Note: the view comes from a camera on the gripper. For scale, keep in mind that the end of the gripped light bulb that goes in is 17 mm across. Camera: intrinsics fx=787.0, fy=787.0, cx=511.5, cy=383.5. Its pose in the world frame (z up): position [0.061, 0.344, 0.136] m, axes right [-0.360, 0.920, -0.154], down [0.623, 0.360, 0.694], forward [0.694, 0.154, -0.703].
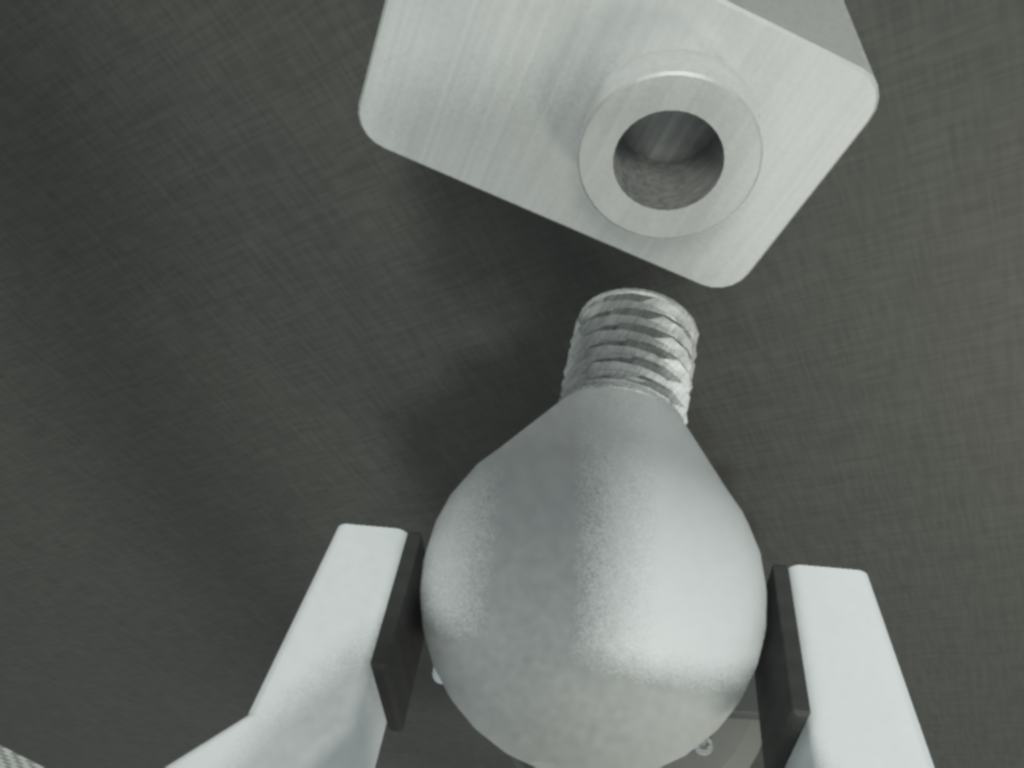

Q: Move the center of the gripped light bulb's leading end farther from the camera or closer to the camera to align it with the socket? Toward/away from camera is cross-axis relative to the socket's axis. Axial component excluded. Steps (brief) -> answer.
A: Leading end at (636, 327), socket at (667, 162)
Gap along the axis ≈ 35.5 mm
Pushed straight in, it lands at (645, 193)
Its miss has a component of 30.8 px farther from the camera
Scale that way ≈ 5.37 px/mm
Offset = 30.8 / 5.37 = 5.7 mm
So: Closer
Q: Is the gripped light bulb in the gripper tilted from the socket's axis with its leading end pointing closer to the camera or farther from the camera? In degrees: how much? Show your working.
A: If it were straight, the gripped light bulb would be seen about 40° from end-on
It's seen about 49° from end-on
Its back end leans 49 - 40 = 9° farther from the camera, so its leading end points closer to the camera
So: Closer, 9°
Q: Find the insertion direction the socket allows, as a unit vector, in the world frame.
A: [0.00, 0.00, -1.00]
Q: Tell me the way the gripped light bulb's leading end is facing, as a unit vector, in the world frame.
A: [-0.18, 0.01, -0.98]
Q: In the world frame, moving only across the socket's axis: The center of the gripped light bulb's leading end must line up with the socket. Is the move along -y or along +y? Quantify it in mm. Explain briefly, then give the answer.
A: Move right ≈ 3.4 mm, along [-0.44, 0.90, 0.00]
Move farther from the camera ≈ -5.7 mm, along [0.90, 0.44, 0.00]
y: 3.4 × 0.9 + -5.7 × 0.44 = 0.6 mm
So: +y, 0.6 mm
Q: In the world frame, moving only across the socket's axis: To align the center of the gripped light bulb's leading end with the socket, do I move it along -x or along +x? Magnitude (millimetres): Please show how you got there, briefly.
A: Move right ≈ 3.4 mm, along [-0.44, 0.90, 0.00]
Move farther from the camera ≈ -5.7 mm, along [0.90, 0.44, 0.00]
x: 3.4 × -0.44 + -5.7 × 0.9 = -6.6 mm
So: -x, 6.6 mm
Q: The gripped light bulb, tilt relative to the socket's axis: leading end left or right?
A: Right
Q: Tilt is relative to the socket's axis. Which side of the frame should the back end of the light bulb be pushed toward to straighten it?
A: Right
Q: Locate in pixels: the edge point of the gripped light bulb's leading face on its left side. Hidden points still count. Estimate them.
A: (582, 321)
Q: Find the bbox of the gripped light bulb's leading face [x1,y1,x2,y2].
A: [582, 288, 693, 362]
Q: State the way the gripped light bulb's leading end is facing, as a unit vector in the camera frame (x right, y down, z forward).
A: [0.22, -0.79, 0.57]
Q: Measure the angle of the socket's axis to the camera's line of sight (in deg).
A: 29°
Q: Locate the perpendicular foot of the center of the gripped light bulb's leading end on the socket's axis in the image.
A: (663, 295)
